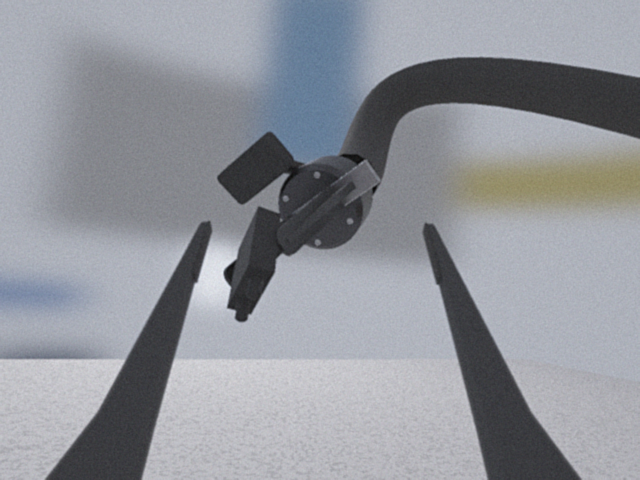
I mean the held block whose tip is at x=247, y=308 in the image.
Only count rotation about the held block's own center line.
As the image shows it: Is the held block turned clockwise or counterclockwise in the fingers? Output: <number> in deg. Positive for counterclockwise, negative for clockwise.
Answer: 24

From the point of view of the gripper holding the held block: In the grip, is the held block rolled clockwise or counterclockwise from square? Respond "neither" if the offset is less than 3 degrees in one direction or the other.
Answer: Clockwise

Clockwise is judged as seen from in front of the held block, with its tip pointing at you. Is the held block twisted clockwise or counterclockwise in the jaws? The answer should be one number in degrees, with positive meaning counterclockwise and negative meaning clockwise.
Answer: 24
